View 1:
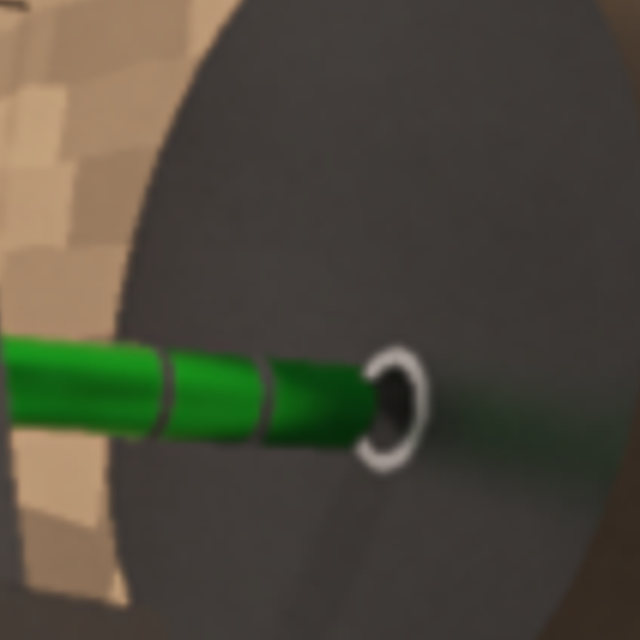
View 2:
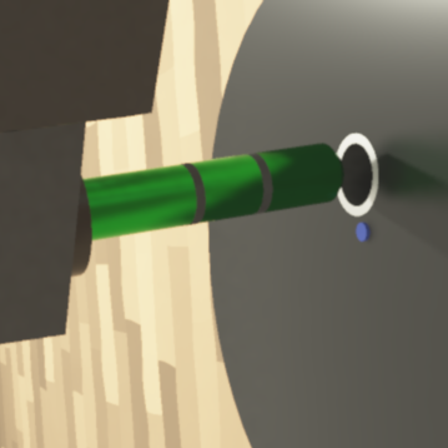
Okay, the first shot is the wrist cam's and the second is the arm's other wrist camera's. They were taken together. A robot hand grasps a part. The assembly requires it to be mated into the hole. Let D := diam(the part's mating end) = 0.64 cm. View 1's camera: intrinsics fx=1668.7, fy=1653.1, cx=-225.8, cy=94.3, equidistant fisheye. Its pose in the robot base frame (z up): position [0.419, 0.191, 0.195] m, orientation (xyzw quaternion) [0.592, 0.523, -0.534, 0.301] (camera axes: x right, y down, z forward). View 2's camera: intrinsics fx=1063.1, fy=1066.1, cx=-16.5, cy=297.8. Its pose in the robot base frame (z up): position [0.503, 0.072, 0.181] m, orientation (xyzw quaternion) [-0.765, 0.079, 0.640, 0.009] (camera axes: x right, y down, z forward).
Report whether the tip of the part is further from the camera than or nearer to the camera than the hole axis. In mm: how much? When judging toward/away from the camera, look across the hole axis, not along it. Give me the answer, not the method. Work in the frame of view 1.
nearer, 0.5 mm
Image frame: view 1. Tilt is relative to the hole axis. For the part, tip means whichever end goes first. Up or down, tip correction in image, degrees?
Down 4°
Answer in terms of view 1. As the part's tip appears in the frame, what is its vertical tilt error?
Tip tilted up
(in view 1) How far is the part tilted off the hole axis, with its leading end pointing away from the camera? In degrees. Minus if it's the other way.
-4
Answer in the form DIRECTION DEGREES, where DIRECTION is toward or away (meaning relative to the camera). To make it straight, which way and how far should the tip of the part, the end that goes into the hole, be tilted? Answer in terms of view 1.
away 4
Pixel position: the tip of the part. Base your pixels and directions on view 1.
(361, 408)
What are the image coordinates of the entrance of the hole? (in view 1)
(389, 409)
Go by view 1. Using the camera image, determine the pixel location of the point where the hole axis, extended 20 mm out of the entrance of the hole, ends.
(155, 374)
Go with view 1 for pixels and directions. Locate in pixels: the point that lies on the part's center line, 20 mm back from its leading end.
(108, 389)
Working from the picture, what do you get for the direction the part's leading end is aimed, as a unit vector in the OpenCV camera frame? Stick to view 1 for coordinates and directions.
[0.97, 0.13, 0.18]
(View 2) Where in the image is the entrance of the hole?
(356, 174)
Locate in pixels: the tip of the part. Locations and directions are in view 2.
(331, 171)
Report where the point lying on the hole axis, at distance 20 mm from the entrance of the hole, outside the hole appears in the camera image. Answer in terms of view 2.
(180, 187)
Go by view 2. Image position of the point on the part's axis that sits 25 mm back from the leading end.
(114, 205)
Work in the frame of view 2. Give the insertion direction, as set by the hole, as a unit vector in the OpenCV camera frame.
[0.98, -0.09, 0.18]
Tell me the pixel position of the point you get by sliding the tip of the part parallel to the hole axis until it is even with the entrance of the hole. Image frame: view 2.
(357, 169)
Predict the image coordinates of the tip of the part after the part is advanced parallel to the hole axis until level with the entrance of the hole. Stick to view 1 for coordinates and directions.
(393, 413)
